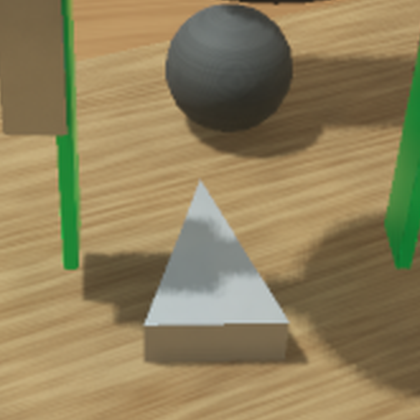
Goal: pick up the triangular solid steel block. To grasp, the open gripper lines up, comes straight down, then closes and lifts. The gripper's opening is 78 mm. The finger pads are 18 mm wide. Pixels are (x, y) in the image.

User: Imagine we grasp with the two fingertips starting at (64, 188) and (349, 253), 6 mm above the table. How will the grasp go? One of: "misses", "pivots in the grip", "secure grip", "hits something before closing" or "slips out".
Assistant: secure grip
